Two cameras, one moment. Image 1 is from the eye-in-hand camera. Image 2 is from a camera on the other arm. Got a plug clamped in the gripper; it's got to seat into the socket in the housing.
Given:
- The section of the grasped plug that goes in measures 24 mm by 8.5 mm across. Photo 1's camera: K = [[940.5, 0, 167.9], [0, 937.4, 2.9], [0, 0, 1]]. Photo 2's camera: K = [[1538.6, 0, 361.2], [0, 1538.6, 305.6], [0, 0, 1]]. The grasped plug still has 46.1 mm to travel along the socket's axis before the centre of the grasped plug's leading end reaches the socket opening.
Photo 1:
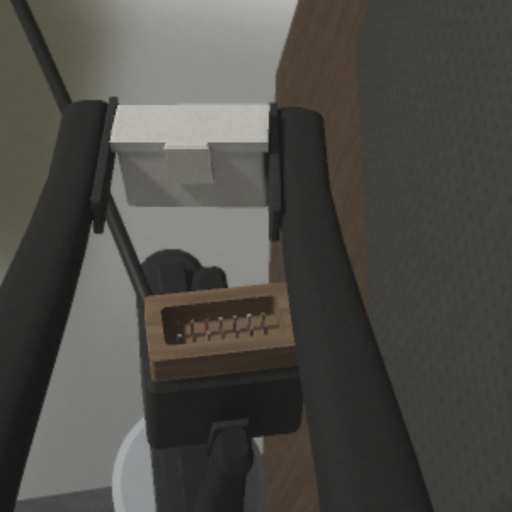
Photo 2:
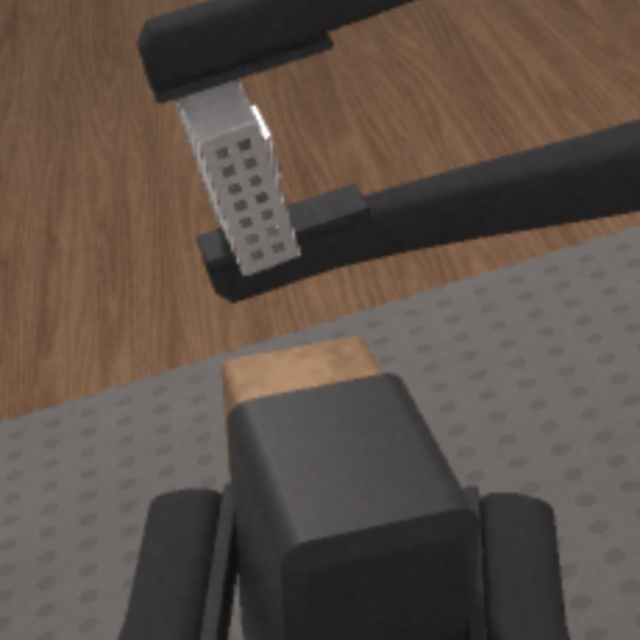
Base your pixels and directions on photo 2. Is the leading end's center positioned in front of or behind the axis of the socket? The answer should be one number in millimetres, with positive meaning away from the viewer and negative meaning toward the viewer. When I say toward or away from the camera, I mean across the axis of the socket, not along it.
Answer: -4
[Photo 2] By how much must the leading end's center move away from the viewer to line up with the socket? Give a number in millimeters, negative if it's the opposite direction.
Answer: 4
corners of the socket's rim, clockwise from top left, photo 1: x=160, y=307, x=276, y=295, x=285, y=332, x=165, y=345
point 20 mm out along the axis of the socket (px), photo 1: x=224, y=256
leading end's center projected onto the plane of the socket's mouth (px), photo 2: x=352, y=408
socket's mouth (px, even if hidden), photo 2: x=298, y=462
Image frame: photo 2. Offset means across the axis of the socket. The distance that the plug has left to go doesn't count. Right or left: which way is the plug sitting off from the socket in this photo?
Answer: right
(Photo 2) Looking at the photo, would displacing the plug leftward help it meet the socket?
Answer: Yes
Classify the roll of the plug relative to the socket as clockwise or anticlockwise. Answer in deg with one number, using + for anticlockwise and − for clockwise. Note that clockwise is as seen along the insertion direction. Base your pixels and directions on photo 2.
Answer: -14
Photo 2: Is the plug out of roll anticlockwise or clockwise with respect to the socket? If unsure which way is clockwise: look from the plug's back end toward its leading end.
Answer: clockwise
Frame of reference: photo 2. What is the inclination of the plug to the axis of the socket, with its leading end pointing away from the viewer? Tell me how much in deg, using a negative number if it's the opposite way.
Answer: 6
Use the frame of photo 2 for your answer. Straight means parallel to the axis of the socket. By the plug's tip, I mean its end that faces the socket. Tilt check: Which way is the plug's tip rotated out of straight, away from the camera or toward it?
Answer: The tip is rotated 6° away from the camera.
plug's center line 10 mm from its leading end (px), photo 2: x=232, y=160
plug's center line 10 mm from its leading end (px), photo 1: x=193, y=147
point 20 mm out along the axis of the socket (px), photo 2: x=254, y=359
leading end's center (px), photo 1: x=199, y=189
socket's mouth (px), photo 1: x=222, y=319
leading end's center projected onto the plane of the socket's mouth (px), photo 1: x=197, y=349
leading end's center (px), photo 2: x=251, y=202
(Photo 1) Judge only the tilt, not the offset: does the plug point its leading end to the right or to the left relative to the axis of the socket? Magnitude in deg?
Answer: 6° right
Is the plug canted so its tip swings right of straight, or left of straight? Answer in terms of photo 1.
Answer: Right
